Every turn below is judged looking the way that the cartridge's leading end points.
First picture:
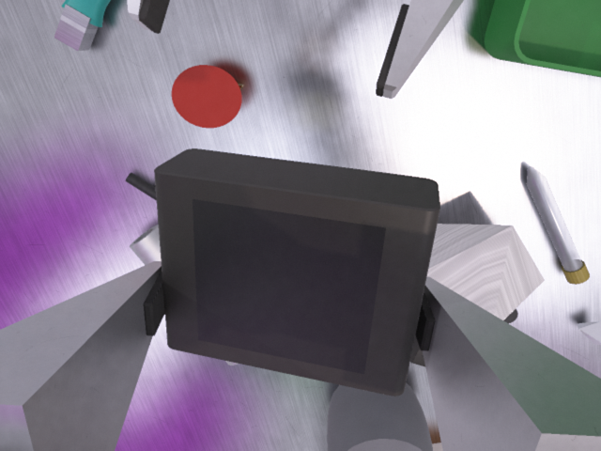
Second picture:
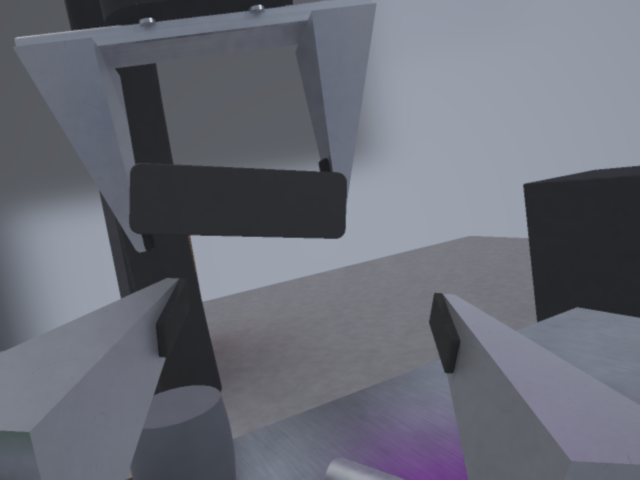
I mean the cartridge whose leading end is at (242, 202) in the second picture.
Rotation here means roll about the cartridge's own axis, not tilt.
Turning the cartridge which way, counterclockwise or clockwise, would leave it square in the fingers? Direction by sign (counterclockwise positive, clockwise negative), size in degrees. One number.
-12
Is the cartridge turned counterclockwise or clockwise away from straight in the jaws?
counterclockwise
